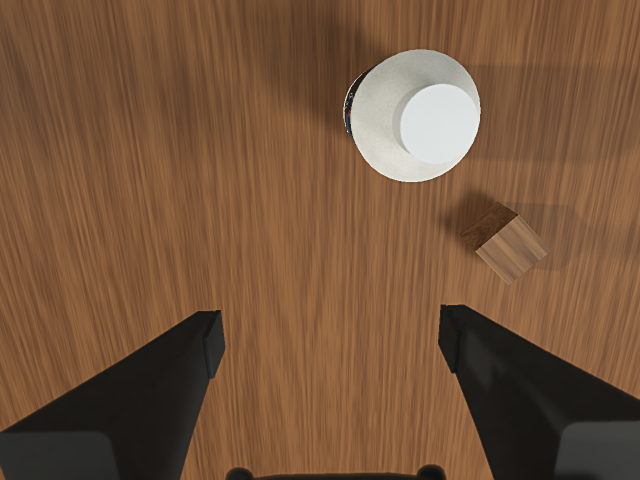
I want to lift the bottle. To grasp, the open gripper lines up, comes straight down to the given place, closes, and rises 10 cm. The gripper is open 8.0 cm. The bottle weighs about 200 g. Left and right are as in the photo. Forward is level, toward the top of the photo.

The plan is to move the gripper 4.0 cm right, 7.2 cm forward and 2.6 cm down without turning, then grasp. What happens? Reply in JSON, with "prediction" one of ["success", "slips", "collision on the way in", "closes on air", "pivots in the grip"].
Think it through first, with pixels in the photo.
Open fingertips: (331, 125) and (547, 118)
Their height above the table: 12.9 cm
Way in: clear.
The fingers overlap it by 0.5 cm from their tips.
Width at the pads: 2.7 cm
Once gripped, the pads press on it head-on.
Weight: about 200 g
Center of mass: (401, 115), 0.1 cm horizontally from the middle of where it's gripped
The pads can hold that.
Answer: {"prediction": "success"}
